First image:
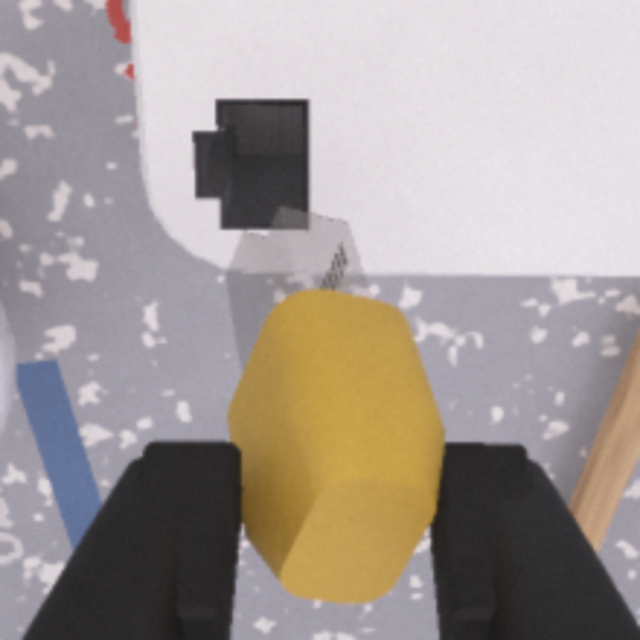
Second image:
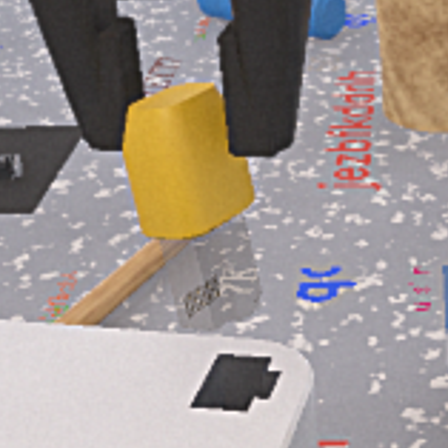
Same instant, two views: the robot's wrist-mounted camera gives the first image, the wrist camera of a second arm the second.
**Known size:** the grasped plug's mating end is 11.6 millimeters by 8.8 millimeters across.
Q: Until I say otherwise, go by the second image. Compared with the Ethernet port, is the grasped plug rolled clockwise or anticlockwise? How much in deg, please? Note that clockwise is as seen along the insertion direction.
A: clockwise, 20°
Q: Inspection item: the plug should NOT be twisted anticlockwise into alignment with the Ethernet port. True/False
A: False
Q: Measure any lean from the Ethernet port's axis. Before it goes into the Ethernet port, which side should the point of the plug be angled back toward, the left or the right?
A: It should be angled back toward the left.
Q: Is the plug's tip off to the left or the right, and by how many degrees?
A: The right, 7°
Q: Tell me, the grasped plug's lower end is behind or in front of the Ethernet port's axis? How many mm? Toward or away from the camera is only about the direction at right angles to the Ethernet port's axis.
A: behind, 6.5 mm
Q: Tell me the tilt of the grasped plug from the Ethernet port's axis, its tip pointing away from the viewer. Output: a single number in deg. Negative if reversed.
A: -8
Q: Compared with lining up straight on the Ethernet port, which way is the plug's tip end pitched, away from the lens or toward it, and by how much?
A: Toward the lens, 8°
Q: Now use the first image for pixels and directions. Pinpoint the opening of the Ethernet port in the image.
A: (264, 166)
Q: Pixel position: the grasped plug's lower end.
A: (291, 264)
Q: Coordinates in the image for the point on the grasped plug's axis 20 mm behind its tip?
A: (326, 412)
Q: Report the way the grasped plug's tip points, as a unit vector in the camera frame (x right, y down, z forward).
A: [-0.17, -0.58, 0.79]
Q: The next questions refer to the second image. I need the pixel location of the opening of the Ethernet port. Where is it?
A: (232, 381)
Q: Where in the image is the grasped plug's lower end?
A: (222, 312)
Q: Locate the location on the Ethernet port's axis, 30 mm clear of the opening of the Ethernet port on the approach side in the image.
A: (215, 194)
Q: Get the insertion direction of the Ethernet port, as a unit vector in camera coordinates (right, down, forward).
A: [0.05, 0.94, 0.33]
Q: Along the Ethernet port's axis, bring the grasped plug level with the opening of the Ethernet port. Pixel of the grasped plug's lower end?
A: (226, 357)
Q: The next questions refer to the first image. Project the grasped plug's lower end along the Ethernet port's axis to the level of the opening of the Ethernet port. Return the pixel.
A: (293, 222)
